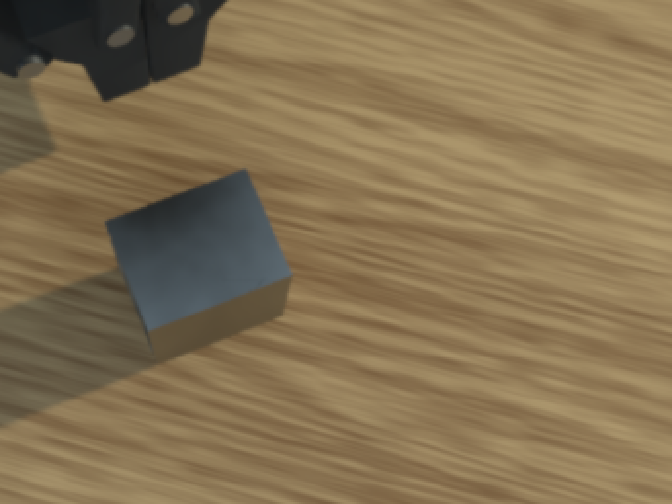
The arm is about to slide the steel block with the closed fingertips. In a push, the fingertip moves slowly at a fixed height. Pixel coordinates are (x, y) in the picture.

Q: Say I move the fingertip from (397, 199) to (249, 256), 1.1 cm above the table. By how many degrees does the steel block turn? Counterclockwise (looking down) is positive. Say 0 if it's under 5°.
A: 0
